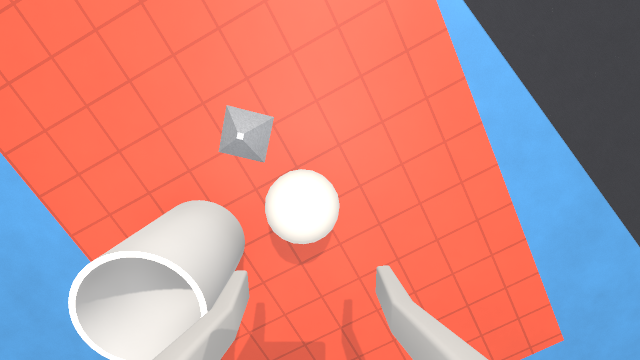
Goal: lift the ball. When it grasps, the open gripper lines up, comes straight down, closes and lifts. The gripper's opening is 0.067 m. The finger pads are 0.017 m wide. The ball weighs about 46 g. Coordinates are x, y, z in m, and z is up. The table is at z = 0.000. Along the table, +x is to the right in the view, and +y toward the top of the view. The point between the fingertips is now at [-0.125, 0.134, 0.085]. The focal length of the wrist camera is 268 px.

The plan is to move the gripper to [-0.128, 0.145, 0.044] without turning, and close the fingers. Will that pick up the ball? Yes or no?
No

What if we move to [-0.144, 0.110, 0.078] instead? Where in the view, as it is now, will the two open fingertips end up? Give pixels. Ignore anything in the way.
[220, 317] and [339, 312]

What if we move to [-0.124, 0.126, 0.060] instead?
[259, 272] and [366, 269]

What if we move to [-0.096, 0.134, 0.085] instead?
[304, 283] and [430, 279]

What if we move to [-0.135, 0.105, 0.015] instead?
[257, 264] and [340, 262]
